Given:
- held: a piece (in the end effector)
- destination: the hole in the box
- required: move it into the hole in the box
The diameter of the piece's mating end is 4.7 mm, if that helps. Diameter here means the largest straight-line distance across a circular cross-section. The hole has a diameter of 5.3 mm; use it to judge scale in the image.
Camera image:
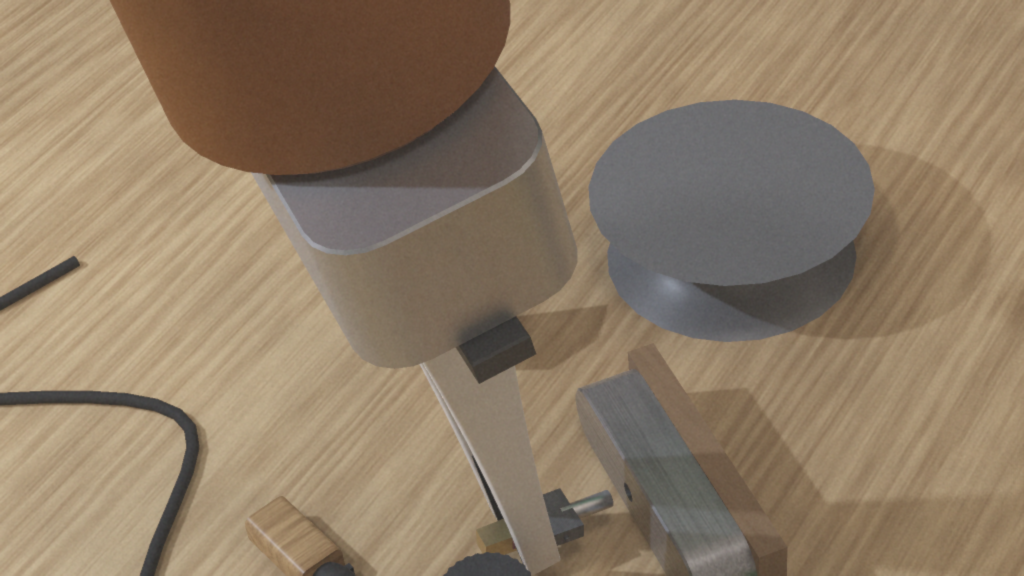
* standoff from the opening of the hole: 5.2 mm
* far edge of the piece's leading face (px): [607, 499]
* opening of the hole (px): [628, 492]
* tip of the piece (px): [609, 498]
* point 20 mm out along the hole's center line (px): [556, 518]
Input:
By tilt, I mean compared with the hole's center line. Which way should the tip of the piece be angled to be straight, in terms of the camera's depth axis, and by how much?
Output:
Toward the camera, 5°
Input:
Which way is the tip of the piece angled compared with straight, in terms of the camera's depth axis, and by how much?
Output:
Away from the camera, 5°
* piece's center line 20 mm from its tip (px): [539, 524]
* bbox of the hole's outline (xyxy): [623, 482, 632, 501]
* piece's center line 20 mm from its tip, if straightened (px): [537, 524]
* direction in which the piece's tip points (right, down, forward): [0.91, -0.29, 0.29]
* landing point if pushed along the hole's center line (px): [628, 491]
